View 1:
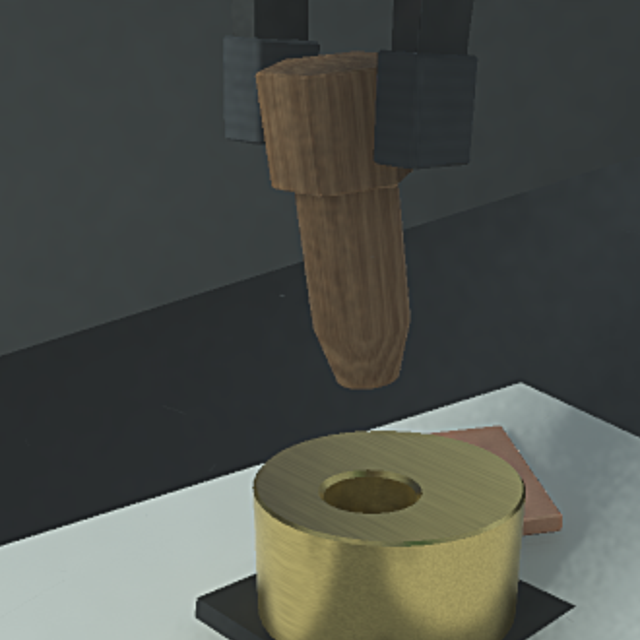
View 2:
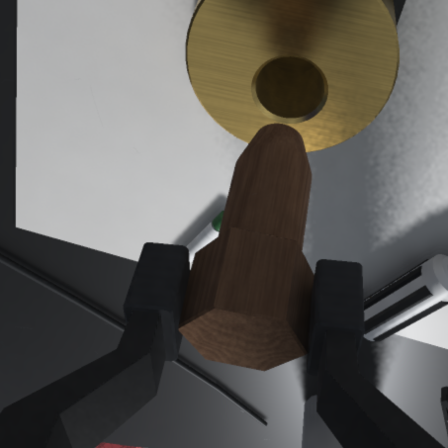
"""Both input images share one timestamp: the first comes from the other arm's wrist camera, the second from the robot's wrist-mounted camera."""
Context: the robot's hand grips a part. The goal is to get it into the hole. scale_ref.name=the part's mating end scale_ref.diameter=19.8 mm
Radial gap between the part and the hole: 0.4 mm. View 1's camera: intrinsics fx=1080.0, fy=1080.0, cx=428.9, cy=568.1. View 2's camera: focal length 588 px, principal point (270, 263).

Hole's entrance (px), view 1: (370, 490)
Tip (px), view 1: (368, 376)
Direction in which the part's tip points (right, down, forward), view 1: [0.08, 0.84, 0.54]
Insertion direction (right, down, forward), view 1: [-0.04, 0.87, 0.48]
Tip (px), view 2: (279, 142)
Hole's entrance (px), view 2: (289, 90)
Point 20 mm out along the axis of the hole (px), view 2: (285, 130)
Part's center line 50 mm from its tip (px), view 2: (249, 301)
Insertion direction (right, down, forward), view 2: [0.08, -0.74, 0.67]
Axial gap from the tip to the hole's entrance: 26 mm
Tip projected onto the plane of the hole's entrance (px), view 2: (285, 89)
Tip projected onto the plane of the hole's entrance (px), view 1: (366, 488)
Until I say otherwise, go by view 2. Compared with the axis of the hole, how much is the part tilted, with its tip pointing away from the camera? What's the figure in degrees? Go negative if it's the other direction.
-7
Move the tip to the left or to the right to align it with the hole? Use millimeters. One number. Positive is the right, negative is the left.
1
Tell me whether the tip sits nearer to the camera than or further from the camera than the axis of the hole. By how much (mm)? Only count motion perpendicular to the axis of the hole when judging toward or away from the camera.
0 mm
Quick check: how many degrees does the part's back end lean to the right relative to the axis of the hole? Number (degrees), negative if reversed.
-3
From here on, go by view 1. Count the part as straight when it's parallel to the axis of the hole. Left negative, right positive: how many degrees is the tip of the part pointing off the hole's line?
7°
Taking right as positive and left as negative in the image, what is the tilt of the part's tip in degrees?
7°
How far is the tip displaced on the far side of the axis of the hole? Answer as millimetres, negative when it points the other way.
1
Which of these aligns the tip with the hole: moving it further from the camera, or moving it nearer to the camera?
Nearer
